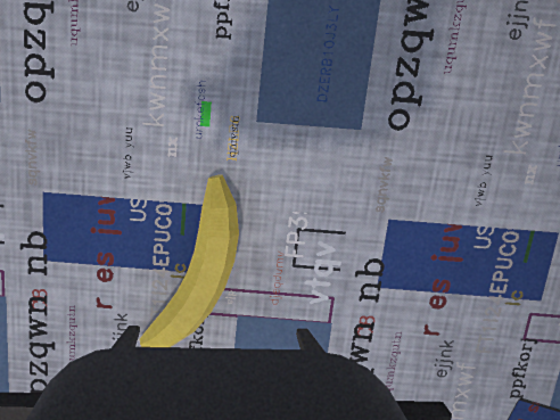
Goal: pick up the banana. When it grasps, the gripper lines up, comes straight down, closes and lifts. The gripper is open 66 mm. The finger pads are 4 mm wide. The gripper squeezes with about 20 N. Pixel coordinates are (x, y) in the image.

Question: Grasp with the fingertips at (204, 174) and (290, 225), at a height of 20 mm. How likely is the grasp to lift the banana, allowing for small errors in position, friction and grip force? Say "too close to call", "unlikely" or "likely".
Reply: unlikely
